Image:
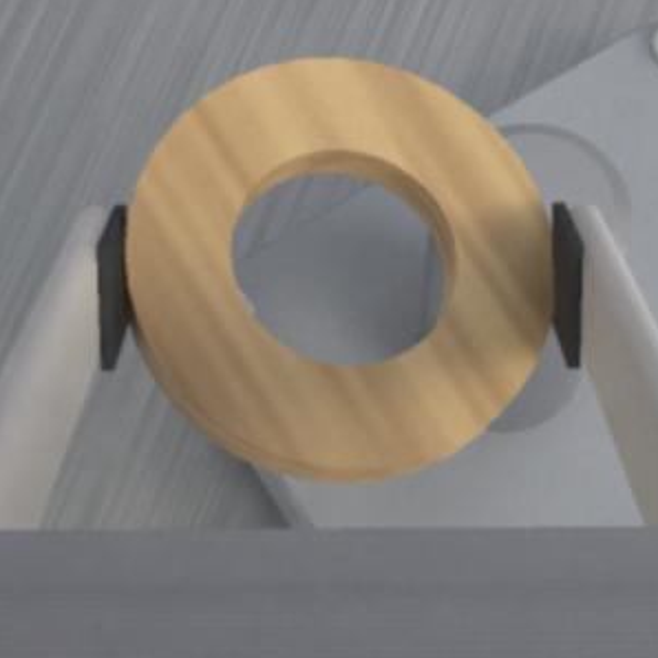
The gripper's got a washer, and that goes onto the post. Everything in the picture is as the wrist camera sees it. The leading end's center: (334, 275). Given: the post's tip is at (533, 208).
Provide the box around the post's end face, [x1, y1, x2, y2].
[452, 133, 615, 284]

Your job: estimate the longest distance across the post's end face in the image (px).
164 px

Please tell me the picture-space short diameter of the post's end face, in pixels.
150 px

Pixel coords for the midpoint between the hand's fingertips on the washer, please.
(340, 261)

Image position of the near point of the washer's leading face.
(307, 481)

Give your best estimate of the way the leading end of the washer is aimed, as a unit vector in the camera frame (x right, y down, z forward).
[-0.18, 0.37, 0.91]

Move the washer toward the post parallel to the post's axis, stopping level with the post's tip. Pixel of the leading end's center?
(335, 299)

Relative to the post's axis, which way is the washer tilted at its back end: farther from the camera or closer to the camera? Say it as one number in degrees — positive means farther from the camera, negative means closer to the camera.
+1

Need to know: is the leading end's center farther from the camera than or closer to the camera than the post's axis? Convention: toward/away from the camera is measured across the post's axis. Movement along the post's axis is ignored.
Closer

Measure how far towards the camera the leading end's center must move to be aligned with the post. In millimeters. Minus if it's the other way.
-11.7

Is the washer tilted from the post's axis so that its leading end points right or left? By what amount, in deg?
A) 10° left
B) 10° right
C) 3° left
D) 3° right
A
